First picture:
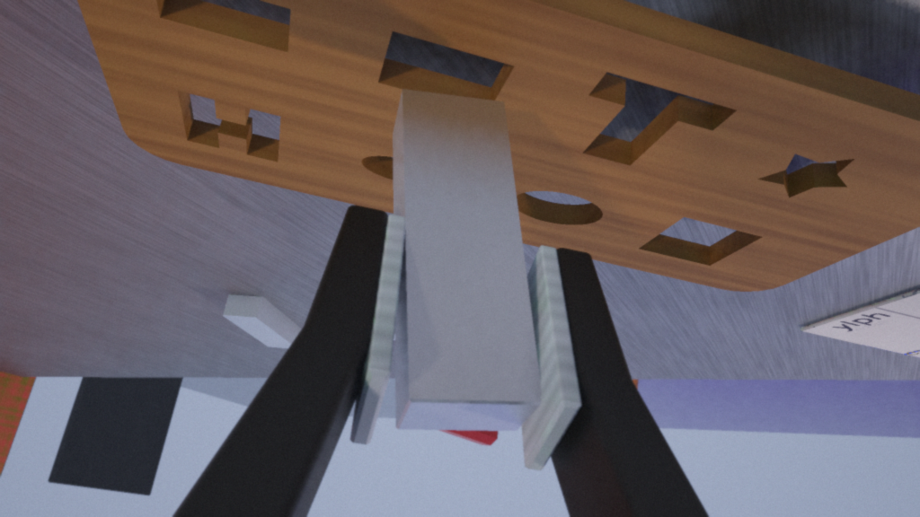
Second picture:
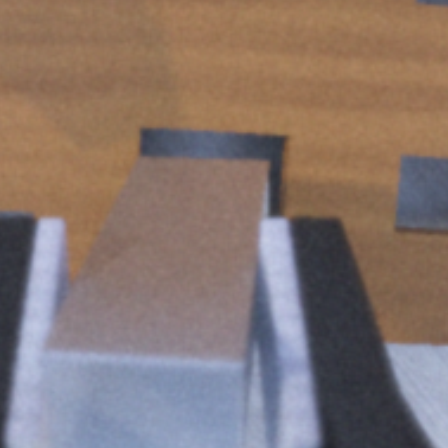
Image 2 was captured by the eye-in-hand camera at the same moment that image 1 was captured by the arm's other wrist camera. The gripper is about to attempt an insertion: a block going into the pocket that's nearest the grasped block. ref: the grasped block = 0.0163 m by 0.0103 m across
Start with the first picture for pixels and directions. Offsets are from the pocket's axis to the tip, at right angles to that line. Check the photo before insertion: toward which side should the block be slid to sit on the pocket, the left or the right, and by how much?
The left, 1.6 mm
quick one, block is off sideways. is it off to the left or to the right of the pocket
to the right
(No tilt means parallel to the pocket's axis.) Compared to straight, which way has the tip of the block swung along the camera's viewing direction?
Away from the camera
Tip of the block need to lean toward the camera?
Yes
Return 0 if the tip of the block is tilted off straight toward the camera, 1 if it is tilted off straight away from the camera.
1
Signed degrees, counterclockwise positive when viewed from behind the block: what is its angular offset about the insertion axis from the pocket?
+3
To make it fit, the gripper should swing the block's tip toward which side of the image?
Right
